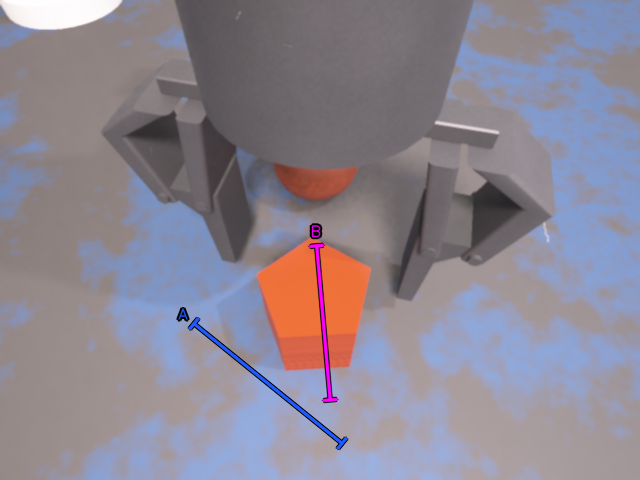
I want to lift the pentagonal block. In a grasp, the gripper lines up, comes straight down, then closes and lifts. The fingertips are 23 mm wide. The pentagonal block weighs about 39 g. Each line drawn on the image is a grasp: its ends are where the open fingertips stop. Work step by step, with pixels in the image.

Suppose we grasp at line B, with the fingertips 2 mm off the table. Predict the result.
Open fingertips: (316, 245) and (330, 399)
Way in: clear.
The fingers overlap it by 34 mm from their tips.
Width at the pads: 40 mm
Once gripped, the pads press on it head-on.
Weight: about 39 g
Center of mass: (315, 309), 4 mm horizontally from the middle of where it's gripped
The pads can hold that.
Answer: It's held firmly, and lifts cleanly.
